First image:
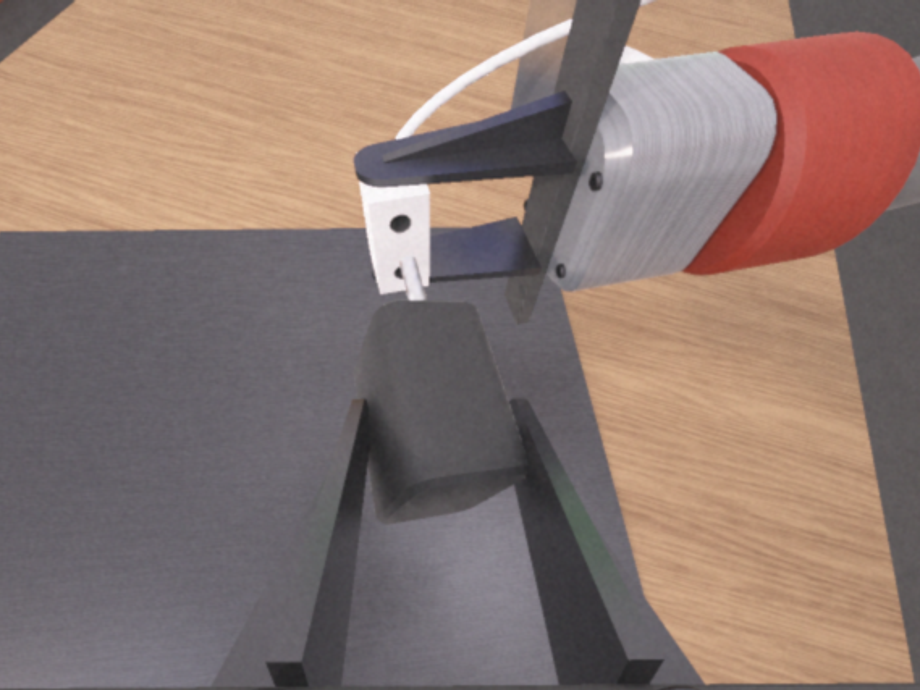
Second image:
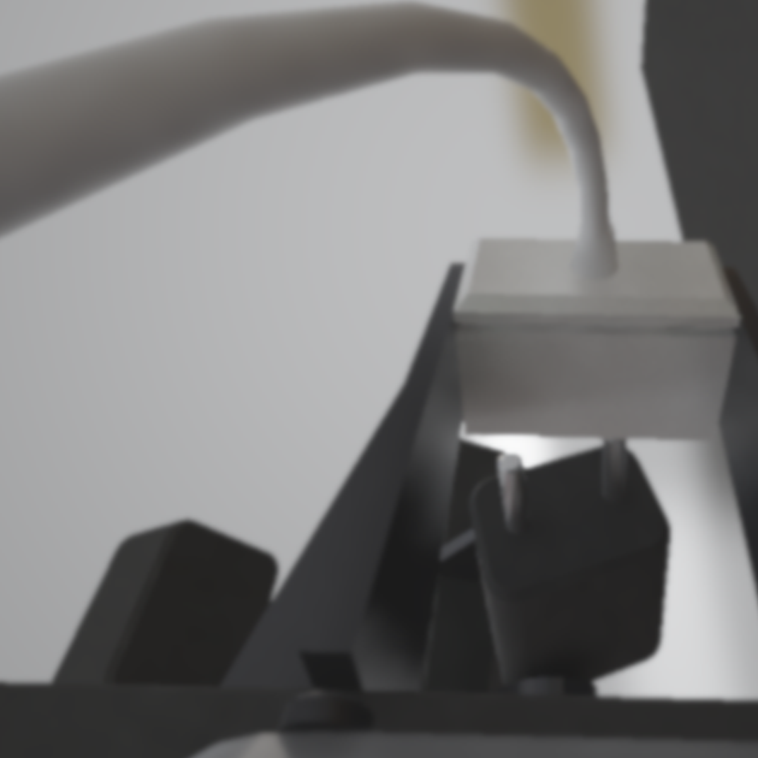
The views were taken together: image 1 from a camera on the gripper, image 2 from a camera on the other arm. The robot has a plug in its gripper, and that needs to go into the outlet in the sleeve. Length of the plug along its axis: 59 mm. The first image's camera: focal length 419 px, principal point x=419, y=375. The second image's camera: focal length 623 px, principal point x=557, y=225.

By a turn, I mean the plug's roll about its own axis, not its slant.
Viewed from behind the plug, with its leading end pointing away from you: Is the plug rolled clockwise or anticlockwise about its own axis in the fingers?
clockwise
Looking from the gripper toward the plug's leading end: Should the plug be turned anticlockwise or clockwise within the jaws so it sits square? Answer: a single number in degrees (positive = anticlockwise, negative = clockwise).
18
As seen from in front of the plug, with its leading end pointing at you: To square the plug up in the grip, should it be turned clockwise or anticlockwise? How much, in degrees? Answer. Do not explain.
clockwise, 18°
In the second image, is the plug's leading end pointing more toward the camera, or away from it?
toward
